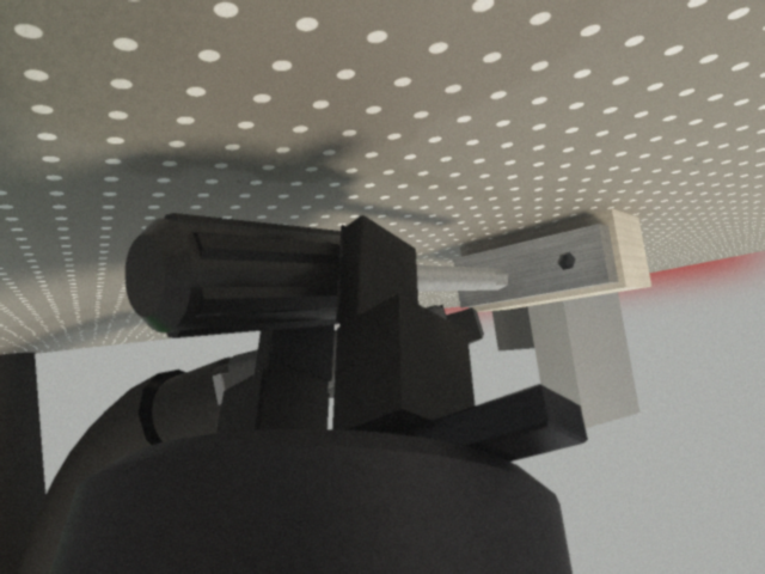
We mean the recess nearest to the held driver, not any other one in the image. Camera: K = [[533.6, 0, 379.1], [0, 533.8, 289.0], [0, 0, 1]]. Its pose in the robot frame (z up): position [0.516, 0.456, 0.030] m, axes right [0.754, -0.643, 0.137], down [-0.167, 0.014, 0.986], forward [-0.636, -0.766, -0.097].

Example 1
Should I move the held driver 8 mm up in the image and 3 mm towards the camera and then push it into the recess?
Not yet. Roll the held driver 14° clockwise, as seen from its rear end. Then make that move, and slide it straight in.

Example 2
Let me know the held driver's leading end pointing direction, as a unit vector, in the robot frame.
[-0.01, -1.00, 0.00]

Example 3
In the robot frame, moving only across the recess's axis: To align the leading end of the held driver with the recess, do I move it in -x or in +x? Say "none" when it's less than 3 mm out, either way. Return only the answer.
+x

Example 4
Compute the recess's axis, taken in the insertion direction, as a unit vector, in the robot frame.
[0.00, -1.00, 0.00]
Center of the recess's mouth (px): (566, 261)
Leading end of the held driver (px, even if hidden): (500, 279)
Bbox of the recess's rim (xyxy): [557, 252, 575, 269]
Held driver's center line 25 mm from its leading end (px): (464, 278)
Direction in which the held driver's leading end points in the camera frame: [0.64, -0.01, 0.77]
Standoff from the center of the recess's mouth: 56 mm
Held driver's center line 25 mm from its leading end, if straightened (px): (464, 279)
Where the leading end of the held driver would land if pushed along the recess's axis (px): (559, 279)
